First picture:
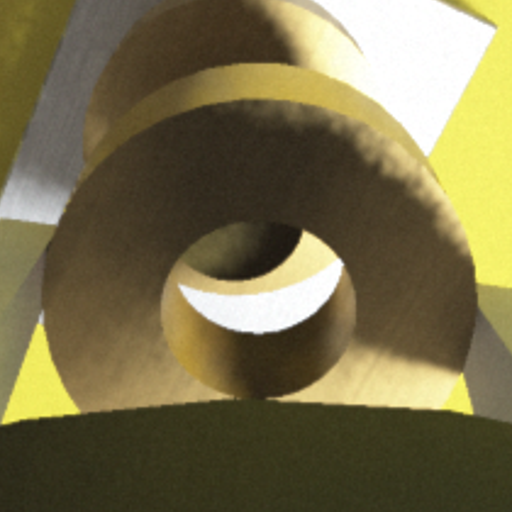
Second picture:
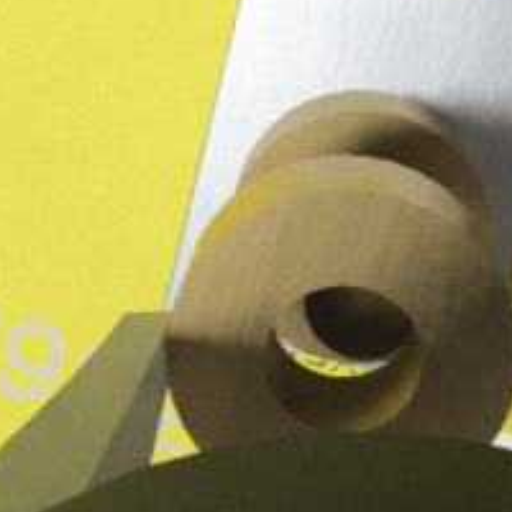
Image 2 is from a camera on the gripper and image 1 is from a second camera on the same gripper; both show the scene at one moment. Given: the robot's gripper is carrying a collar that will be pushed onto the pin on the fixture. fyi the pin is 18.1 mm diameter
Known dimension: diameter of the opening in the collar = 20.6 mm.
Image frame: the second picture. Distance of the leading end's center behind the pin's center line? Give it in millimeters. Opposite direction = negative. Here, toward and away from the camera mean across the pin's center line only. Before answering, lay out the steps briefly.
The second picture: leading end at (343, 310), pin at (364, 303)
The first picture: leading end at (257, 254), pin at (233, 214)
Let g be the gap along the axis, d the offset away from the second picture's camera, and s the offset to the right in the second picture
s ≈ -3.1 mm
In the second picture it looks 0.7 mm out along the axis: 0.37 g + 0.93 d + 0.02 s = 0.7
In the first picture it looks 4.6 mm out along the axis: 0.32 g - 0.95 d - 0.06 s = 4.6
Solving: g = 7.4 mm, d = -2.1 mm
Final answer: -2.1
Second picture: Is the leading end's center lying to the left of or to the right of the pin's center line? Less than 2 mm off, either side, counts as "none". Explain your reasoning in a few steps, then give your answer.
Leading end at (343, 310), pin at (364, 303)
Gap along the axis ≈ 7.4 mm
Pushed straight on, it lands at (343, 291)
Its miss has a component of 21.1 px to the left
Scale that way ≈ 6.73 px/mm
Offset = 21.1 / 6.73 = 3.1 mm
Final answer: left
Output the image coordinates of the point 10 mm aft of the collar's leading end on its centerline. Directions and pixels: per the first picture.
(257, 286)
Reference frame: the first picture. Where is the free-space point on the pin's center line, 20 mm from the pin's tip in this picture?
(231, 273)
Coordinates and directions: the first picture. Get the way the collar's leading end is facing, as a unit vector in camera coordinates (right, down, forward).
[0.02, -0.39, 0.92]
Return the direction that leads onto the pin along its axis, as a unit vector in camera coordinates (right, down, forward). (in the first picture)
[0.03, -0.38, 0.92]
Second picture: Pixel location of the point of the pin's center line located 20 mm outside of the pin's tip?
(368, 360)
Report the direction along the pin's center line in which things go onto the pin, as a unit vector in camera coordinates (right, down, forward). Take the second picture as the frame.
[-0.02, -0.30, 0.96]
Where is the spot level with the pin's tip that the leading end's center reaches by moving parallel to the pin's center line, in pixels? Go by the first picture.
(256, 233)
